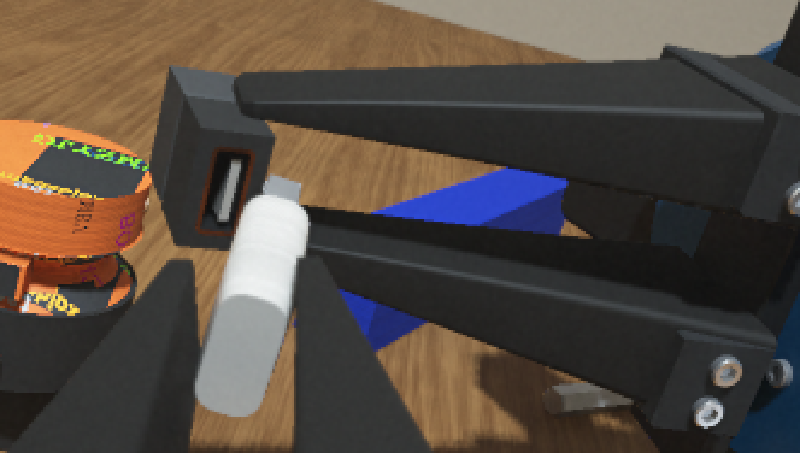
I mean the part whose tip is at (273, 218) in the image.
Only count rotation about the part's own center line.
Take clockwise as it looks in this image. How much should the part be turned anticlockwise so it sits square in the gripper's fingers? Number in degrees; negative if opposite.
18
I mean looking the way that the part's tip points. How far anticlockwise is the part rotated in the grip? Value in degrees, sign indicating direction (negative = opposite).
-18
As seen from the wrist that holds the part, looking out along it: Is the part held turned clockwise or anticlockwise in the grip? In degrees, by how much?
18° clockwise
